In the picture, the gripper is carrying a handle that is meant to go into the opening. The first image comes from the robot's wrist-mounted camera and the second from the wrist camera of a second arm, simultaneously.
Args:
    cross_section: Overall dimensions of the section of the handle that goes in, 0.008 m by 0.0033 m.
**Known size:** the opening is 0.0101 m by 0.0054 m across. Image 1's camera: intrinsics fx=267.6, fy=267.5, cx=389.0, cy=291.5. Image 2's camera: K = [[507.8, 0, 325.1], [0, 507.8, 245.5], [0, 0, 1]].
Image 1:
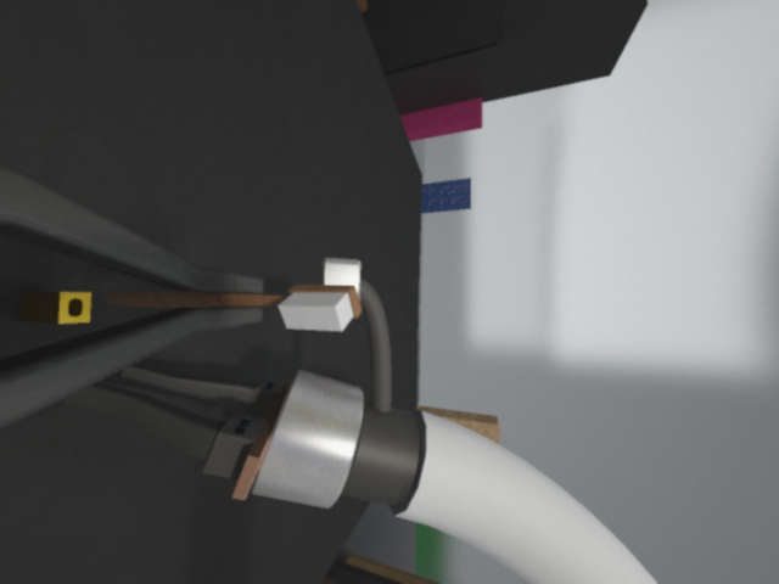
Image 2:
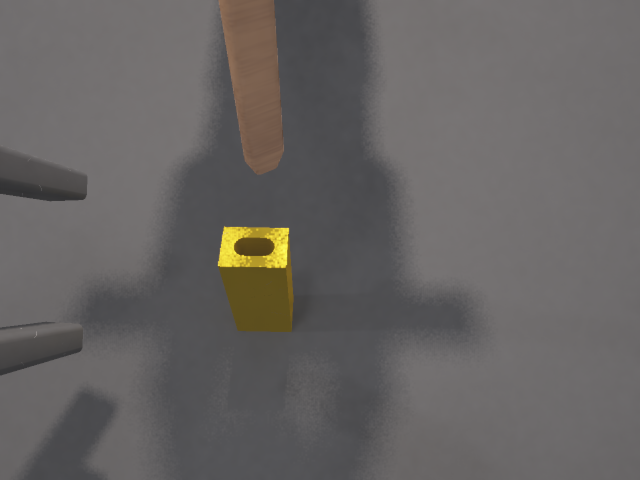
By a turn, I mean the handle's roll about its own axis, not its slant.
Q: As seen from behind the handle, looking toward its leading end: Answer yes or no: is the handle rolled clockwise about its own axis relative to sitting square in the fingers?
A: no
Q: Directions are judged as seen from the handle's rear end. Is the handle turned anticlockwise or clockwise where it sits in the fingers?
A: anticlockwise
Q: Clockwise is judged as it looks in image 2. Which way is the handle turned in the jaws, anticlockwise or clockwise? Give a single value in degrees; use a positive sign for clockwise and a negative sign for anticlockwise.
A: -30
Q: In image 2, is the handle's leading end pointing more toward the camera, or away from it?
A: away
